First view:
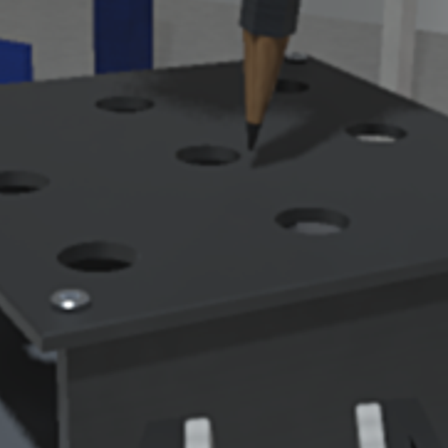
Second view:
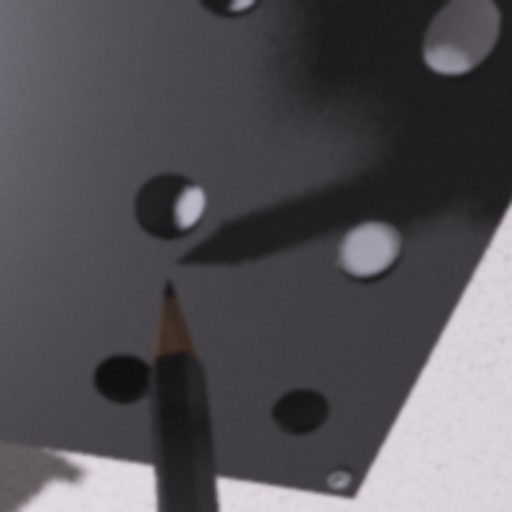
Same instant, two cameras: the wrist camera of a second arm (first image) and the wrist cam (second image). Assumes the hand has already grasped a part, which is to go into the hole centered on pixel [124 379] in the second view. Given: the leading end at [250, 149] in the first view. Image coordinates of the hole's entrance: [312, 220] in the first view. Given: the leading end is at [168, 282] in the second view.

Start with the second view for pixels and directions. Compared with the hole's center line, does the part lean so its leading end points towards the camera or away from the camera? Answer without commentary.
towards
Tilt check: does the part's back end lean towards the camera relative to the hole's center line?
no
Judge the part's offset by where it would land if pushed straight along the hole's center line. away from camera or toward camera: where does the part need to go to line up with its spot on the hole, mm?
away from camera, 20.2 mm
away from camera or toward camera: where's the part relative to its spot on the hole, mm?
toward camera, 20.2 mm
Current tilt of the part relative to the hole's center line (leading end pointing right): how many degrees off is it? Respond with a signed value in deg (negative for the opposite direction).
-1
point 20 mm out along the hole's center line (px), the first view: [319, 74]
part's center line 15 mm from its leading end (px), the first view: [264, 51]
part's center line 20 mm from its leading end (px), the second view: [177, 380]
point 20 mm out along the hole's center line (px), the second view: [125, 461]
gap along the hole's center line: 3.5 mm
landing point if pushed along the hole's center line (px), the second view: [167, 268]
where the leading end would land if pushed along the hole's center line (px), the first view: [249, 171]
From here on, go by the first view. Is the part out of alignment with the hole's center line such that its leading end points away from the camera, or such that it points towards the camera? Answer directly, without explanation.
away
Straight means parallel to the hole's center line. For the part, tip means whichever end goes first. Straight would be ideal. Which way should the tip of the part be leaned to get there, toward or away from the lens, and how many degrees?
Toward the lens, 4°
